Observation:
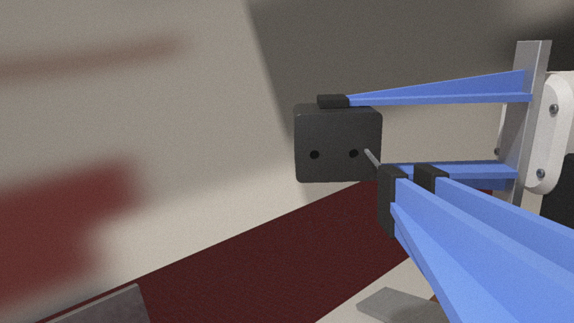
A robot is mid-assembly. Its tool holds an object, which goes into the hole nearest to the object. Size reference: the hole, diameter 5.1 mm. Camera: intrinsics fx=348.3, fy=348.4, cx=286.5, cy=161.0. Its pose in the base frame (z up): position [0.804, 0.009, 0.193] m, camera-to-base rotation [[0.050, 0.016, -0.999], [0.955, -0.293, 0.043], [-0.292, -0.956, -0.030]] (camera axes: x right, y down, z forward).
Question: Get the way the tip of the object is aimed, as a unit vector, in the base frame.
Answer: [-0.96, 0.13, 0.26]
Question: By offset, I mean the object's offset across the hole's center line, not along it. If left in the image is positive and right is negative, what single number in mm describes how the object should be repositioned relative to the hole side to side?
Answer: +5.1 mm
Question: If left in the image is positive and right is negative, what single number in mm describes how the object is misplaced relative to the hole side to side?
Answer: -5.1 mm
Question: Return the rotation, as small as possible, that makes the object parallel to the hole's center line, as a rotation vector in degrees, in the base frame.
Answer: [0, 0, 0]
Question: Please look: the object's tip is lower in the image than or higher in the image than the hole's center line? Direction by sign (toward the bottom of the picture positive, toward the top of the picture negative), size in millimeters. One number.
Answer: -3.1
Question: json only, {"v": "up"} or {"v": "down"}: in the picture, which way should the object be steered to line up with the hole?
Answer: {"v": "down"}
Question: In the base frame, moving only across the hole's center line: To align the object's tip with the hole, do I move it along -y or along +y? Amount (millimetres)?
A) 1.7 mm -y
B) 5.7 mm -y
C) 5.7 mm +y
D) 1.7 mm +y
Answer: B
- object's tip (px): (364, 148)
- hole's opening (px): (353, 153)
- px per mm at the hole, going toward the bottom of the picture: 1.9
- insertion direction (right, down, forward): [0.00, -0.31, 0.95]
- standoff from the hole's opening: 1.6 mm
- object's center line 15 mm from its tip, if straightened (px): (371, 157)
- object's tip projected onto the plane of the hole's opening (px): (364, 148)
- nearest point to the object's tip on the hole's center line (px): (354, 154)
